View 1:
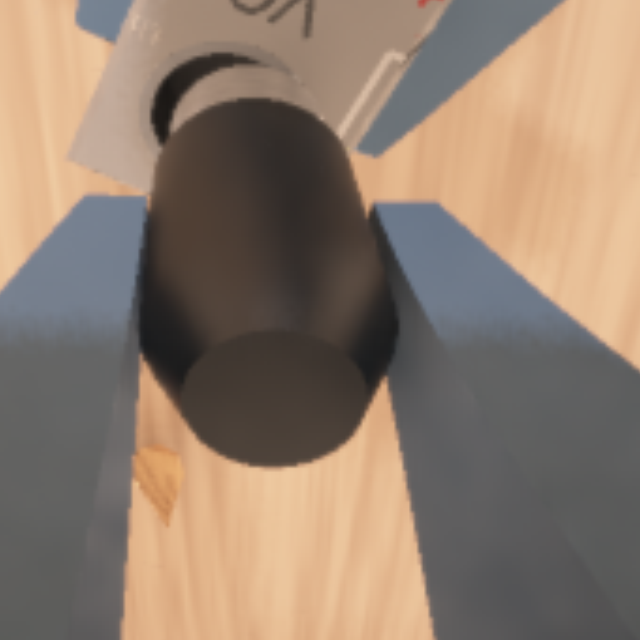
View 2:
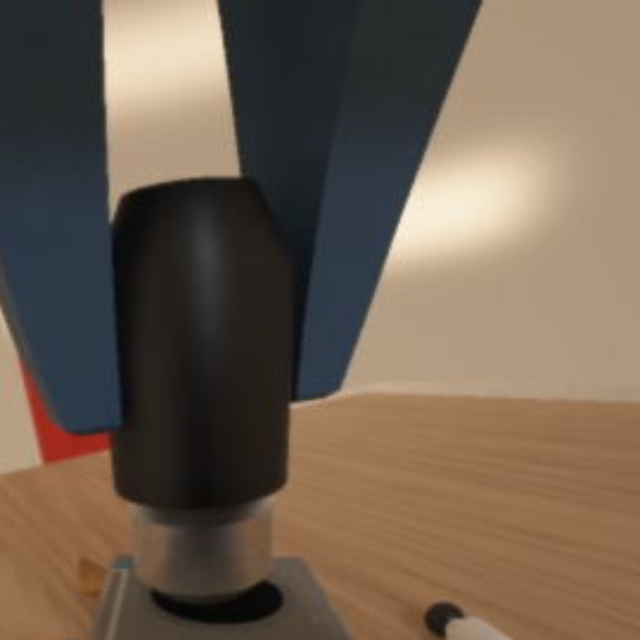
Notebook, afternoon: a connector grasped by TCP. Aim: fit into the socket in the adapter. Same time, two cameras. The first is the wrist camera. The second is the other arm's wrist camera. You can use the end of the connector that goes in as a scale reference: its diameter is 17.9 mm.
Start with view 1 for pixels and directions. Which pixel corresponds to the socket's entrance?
(224, 119)
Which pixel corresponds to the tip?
(246, 123)
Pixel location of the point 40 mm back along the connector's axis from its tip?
(270, 370)
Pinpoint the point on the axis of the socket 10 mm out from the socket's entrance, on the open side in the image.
(217, 163)
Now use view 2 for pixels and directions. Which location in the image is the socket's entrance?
(215, 593)
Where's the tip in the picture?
(203, 580)
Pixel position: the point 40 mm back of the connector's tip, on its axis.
(189, 231)
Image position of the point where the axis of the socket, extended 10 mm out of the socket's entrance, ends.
(219, 525)
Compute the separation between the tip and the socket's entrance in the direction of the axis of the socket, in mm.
3 mm
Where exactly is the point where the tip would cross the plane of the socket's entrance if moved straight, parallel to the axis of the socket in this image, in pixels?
(202, 600)
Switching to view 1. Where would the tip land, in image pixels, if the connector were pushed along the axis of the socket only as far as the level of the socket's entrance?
(247, 111)
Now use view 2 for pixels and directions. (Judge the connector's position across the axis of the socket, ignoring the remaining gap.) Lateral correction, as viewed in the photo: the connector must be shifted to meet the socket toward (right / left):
Right
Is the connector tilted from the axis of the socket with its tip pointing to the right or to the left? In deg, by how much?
Right, 4.1 degrees
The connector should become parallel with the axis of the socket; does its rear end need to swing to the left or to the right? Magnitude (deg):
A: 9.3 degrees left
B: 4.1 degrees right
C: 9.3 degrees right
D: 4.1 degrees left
B
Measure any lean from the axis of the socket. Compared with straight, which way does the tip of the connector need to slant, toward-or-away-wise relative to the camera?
Toward the camera
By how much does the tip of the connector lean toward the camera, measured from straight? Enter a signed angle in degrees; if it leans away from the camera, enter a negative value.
-4.6°
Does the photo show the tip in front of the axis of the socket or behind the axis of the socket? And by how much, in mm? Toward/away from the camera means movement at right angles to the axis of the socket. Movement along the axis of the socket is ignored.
In front, 3 mm
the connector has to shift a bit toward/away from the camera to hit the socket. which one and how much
away, 3 mm
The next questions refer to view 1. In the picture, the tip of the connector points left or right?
left
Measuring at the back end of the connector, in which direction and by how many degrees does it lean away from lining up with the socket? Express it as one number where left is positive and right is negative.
-5.5°
